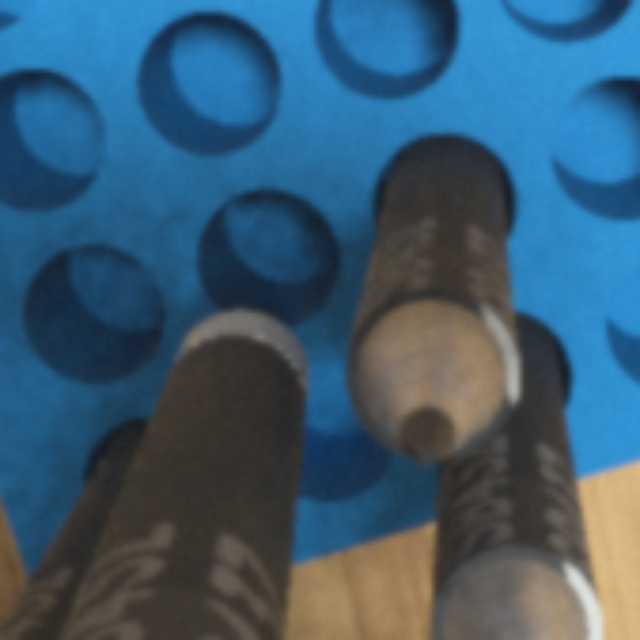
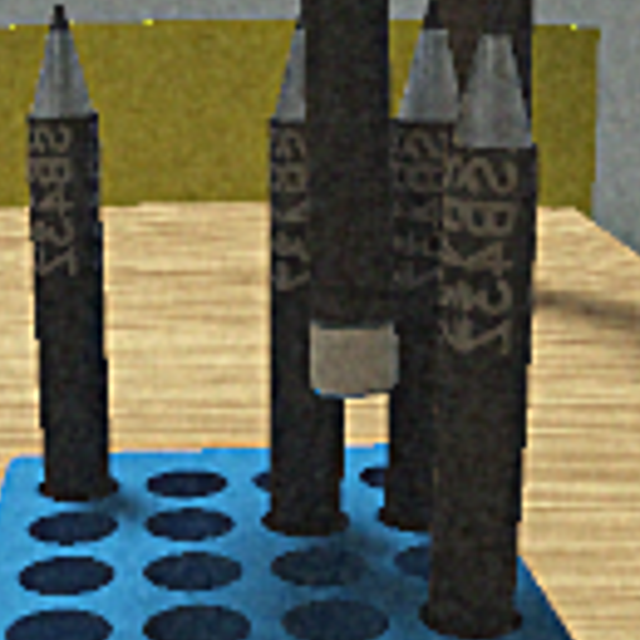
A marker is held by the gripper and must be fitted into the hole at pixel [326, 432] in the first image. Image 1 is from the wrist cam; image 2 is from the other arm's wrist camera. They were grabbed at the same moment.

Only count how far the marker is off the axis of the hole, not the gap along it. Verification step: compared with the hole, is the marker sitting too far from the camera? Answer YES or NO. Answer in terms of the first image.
NO

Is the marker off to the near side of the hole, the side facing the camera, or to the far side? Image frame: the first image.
near

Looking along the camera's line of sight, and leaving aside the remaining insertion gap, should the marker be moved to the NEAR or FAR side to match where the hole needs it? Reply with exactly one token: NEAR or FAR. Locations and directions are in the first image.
FAR

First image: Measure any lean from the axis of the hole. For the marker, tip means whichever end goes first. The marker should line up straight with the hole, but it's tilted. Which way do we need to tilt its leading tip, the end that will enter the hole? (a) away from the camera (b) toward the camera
b

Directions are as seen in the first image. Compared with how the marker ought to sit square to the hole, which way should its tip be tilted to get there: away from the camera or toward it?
Toward it

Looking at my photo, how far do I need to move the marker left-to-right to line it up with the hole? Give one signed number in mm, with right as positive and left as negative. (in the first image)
+10 mm

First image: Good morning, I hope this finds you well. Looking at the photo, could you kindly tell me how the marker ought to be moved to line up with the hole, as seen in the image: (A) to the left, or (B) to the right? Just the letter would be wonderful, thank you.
B

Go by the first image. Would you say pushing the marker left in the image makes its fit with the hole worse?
Yes

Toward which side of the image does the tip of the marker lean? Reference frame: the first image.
Left

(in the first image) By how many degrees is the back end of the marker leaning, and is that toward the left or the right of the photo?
3°, toward the right.

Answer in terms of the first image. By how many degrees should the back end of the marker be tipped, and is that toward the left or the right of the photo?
3°, toward the left.
